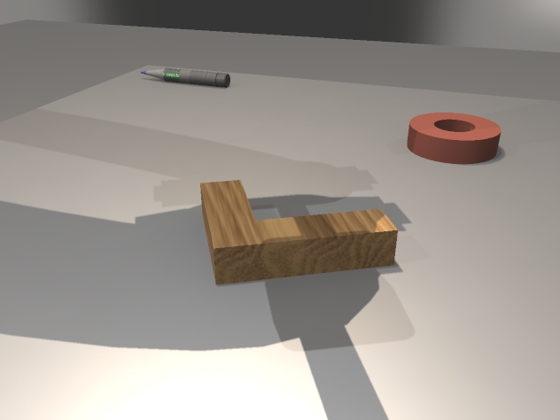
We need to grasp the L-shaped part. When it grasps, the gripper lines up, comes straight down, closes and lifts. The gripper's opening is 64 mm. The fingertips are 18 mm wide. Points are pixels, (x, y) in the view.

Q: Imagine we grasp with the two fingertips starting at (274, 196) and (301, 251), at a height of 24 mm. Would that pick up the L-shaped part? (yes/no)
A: no
